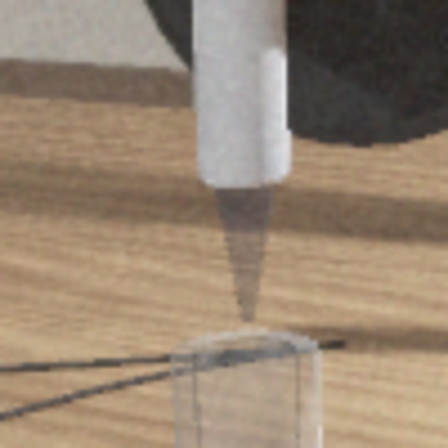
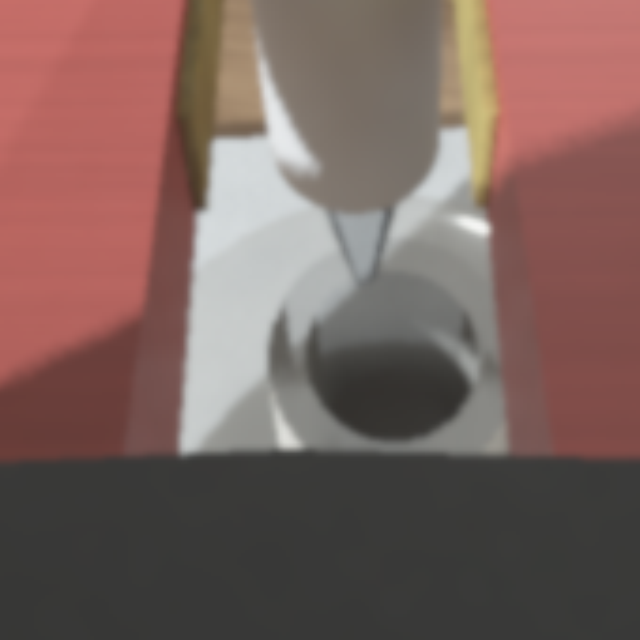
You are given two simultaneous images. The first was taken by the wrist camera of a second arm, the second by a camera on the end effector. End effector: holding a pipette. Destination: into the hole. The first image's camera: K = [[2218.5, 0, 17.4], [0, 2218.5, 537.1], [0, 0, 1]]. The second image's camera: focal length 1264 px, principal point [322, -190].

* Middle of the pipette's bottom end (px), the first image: [248, 321]
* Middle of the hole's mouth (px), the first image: [244, 351]
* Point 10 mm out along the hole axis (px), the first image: [242, 286]
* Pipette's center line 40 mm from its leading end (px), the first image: [239, 47]
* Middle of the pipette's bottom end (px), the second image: [364, 276]
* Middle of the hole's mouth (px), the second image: [391, 352]
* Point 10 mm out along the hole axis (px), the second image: [390, 297]
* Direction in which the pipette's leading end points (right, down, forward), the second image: [0.05, 0.73, 0.68]
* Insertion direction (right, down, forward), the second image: [0.05, 0.74, 0.67]
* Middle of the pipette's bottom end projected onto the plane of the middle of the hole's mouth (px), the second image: [366, 308]
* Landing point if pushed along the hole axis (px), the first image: [249, 360]
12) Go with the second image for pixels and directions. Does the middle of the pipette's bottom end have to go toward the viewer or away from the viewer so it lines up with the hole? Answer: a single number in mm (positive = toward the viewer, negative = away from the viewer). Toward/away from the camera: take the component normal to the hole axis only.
4.1
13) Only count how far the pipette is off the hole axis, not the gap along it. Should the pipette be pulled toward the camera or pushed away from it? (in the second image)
pulled
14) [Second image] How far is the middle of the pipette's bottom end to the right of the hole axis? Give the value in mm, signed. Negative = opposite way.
-2.1
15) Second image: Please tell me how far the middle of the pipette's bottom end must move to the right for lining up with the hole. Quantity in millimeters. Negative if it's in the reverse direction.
2.1
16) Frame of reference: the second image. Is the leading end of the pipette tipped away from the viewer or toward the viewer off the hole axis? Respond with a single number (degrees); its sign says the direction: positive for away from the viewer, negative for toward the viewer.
1
